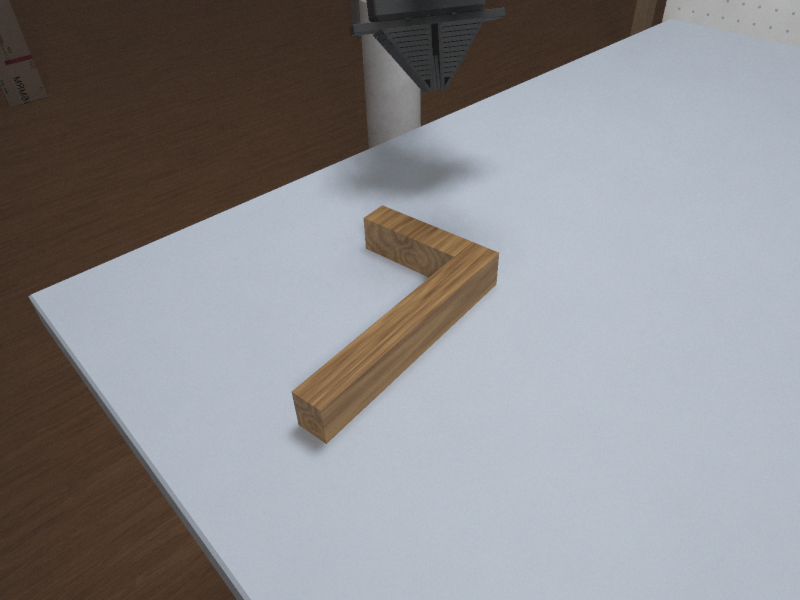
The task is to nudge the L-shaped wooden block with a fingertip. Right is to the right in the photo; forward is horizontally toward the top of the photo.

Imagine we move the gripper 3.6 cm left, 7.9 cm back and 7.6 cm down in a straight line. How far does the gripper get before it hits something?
About 9.3 cm
